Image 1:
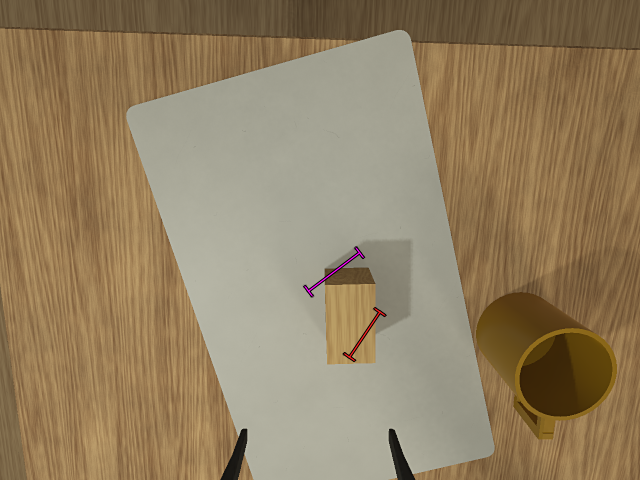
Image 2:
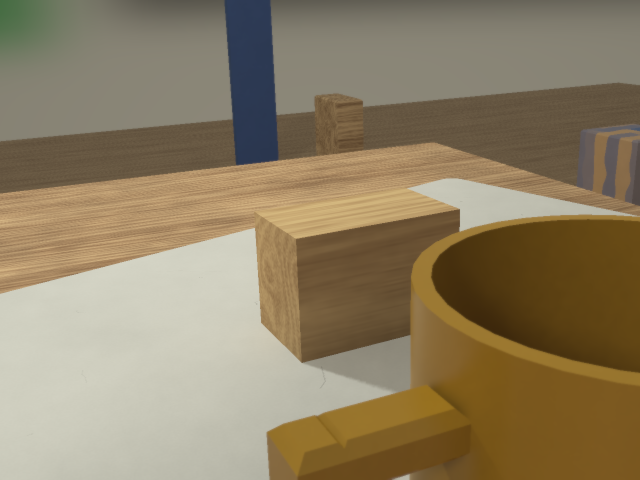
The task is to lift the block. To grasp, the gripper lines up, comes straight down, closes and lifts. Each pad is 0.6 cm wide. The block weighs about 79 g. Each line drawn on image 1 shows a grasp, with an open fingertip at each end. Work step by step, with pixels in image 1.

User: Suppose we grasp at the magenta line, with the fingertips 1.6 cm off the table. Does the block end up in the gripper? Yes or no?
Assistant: Open fingertips: (308, 291) and (359, 252)
Way in: clear.
The fingers overlap it by 3.1 cm from their tips.
They meet a corner or a slope.
That's too steep for friction to hold.
Answer: No
